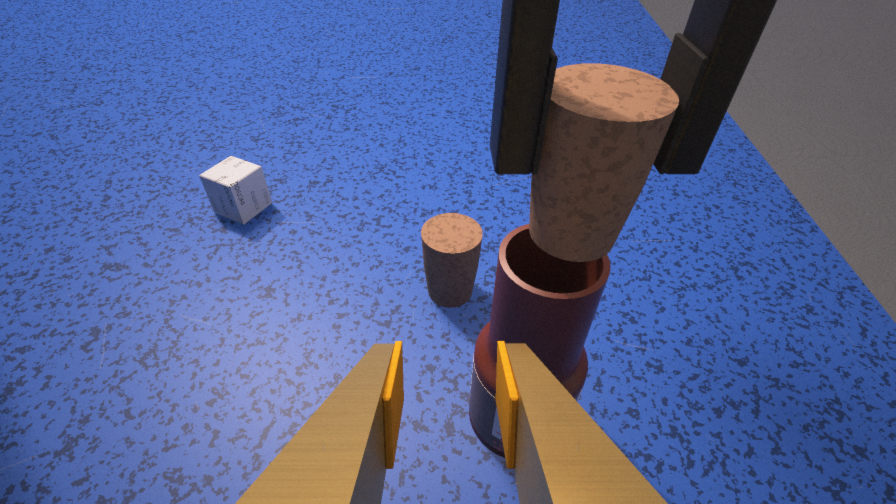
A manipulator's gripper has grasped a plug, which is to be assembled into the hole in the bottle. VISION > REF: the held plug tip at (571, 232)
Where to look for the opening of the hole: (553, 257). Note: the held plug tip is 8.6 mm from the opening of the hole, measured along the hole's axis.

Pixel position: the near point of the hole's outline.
(545, 291)
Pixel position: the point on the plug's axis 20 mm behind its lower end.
(589, 164)
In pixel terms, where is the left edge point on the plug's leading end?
(530, 223)
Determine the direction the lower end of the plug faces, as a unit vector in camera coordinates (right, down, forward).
[-0.02, 0.73, 0.68]
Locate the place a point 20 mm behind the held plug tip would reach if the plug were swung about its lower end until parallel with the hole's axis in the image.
(588, 164)
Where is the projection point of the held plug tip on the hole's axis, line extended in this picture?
(559, 232)
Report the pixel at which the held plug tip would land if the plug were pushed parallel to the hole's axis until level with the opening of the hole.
(564, 257)
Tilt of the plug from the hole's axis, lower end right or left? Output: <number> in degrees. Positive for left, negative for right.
0
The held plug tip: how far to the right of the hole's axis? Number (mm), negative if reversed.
2.7
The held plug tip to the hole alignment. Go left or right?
left
